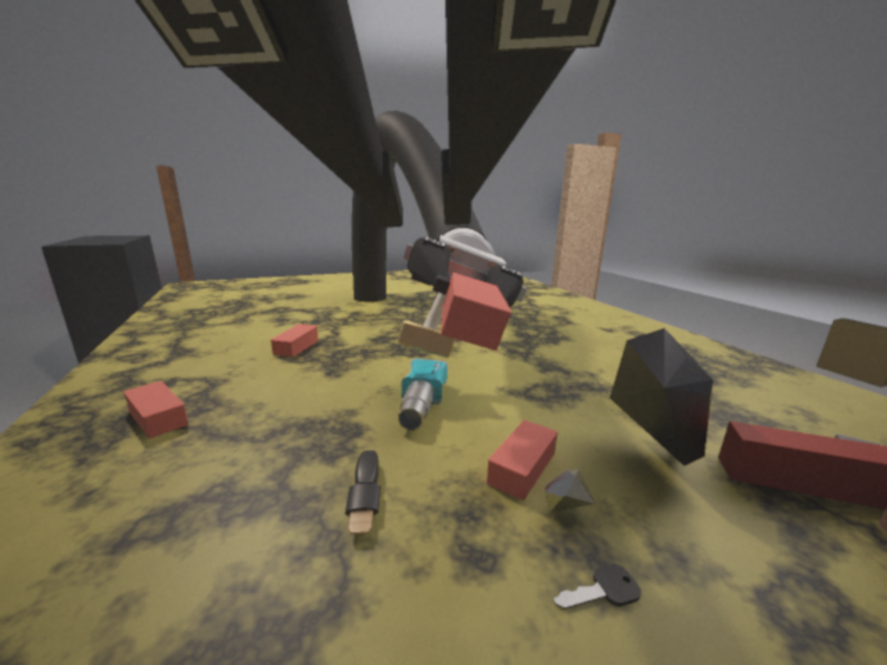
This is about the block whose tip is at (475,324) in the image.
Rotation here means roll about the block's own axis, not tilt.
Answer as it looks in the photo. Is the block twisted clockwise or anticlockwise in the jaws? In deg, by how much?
3.1° anticlockwise
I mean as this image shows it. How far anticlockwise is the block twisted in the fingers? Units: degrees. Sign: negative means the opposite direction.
3.1
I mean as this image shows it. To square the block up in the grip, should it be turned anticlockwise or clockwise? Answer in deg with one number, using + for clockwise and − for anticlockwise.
3.1
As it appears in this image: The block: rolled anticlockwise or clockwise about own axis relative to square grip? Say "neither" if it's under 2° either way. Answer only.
anticlockwise
